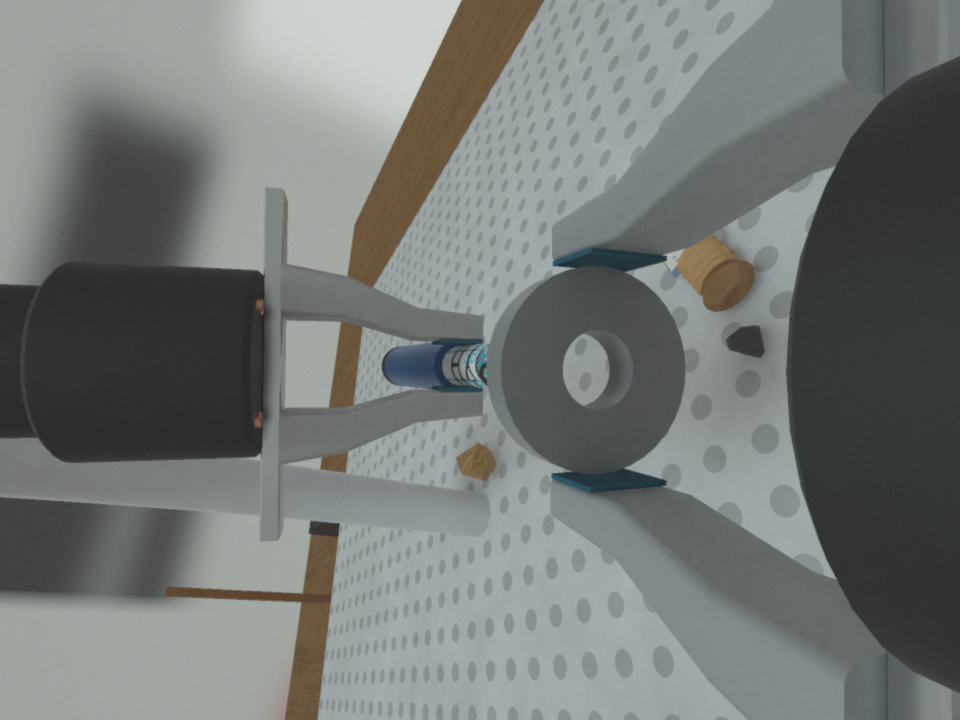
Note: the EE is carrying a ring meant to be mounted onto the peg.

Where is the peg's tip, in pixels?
(498, 365)
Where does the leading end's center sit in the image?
(577, 369)
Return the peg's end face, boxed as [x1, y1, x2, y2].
[477, 342, 519, 388]
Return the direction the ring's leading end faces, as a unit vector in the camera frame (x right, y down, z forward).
[-0.30, 0.01, 0.95]
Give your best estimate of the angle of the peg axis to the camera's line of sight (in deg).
24°
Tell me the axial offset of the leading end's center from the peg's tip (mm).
52.8 mm
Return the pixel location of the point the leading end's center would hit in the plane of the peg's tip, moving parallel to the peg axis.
(489, 368)
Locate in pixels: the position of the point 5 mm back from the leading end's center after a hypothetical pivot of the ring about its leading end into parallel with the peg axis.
(589, 369)
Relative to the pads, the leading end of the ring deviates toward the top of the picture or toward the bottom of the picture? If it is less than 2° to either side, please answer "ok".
ok
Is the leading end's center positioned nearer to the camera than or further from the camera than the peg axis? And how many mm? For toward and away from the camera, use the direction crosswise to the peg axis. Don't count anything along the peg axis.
Nearer, 3.3 mm
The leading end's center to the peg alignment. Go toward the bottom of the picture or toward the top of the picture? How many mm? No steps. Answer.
Up, 1.1 mm
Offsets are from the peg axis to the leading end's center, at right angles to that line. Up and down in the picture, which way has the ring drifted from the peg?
Down
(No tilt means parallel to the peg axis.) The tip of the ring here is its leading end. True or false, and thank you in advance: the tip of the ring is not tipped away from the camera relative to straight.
False
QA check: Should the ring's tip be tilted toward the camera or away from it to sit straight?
The tip should be tilted 4° toward the camera.
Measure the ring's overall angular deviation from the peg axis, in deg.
4°
